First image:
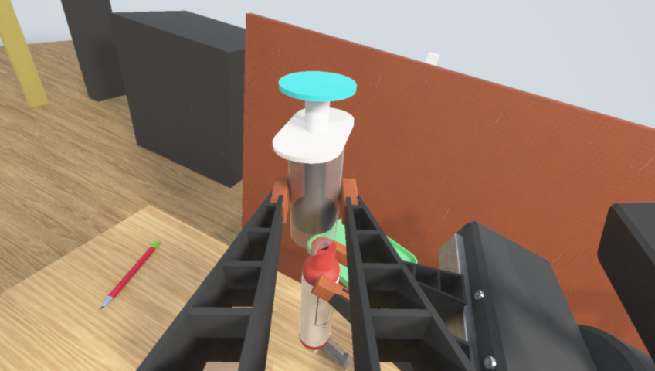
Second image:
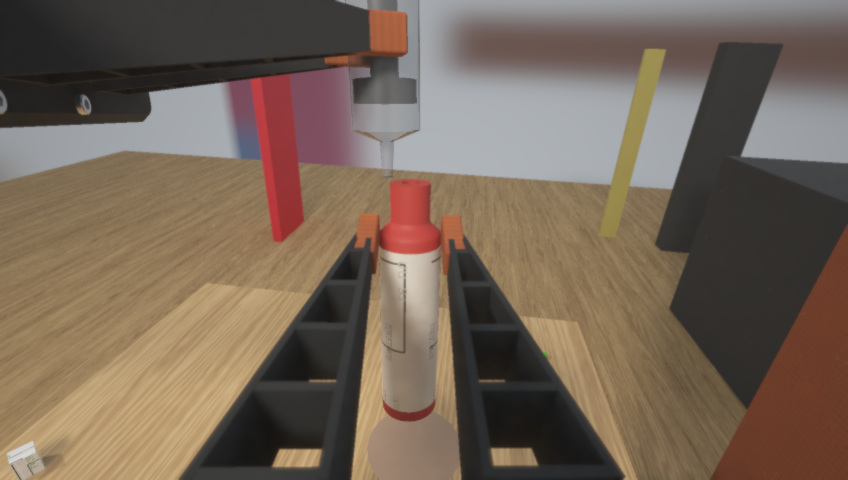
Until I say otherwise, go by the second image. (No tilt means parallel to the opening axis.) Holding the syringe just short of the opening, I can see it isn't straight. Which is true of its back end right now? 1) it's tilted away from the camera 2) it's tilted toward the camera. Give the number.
1
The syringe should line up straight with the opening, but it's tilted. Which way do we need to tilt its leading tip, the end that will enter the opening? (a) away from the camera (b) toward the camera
a
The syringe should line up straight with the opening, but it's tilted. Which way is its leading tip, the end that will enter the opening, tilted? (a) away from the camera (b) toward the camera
b
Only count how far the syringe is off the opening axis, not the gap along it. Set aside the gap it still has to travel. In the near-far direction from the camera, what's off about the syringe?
It's too far from the camera.
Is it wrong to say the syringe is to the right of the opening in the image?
Yes
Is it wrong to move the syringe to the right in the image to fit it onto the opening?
No
